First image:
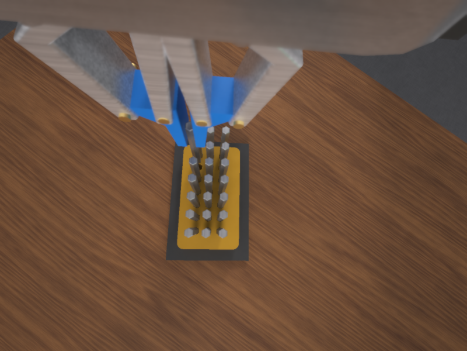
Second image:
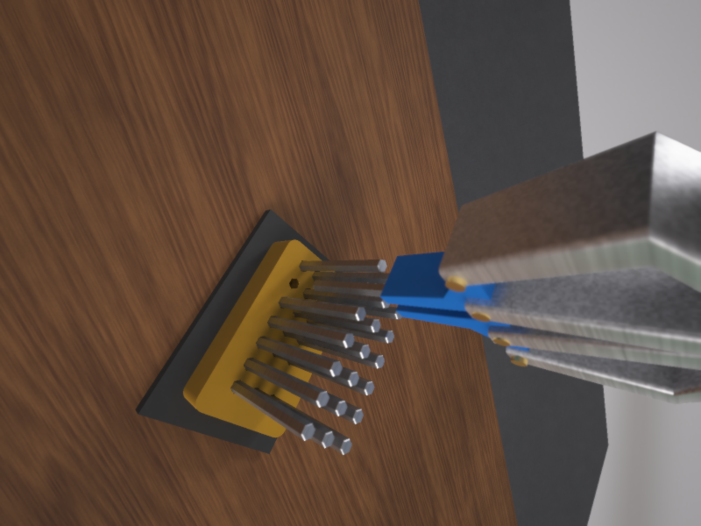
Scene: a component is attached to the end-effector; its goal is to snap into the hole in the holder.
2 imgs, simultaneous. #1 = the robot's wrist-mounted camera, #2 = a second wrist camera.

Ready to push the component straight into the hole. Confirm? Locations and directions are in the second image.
Yes. It's lined up and straight, so slide it straight in.
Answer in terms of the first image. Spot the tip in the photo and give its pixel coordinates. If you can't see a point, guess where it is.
(197, 160)
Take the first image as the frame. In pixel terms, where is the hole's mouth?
(199, 167)
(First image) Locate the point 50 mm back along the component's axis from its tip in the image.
(192, 135)
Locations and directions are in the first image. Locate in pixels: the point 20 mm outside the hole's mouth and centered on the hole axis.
(197, 160)
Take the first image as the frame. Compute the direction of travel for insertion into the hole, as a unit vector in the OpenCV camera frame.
[-0.10, 0.21, 0.97]
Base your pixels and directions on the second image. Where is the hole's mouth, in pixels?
(294, 283)
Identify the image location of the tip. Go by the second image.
(317, 285)
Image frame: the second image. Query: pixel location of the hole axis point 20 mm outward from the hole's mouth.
(318, 285)
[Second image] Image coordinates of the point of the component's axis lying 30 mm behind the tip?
(362, 288)
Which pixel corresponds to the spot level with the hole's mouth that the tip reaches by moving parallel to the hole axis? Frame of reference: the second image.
(294, 283)
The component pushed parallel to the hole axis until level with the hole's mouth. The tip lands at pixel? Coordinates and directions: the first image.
(199, 167)
